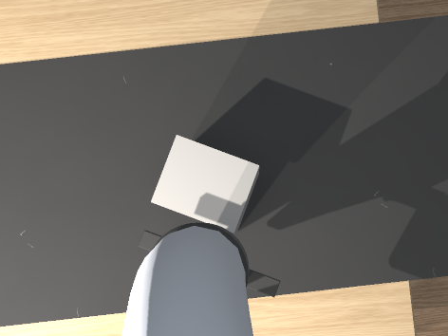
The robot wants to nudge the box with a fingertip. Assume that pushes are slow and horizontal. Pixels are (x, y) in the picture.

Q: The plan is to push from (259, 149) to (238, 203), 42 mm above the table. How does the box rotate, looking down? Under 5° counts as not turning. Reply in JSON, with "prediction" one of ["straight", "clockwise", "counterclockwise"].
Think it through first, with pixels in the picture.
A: In the picture, it goes mostly down.
The center of mass is at (209, 186).
The push's line passes right of the center of mass.
Pushing down, right of the center of mass, turns it clockwise.
Answer: {"prediction": "clockwise"}
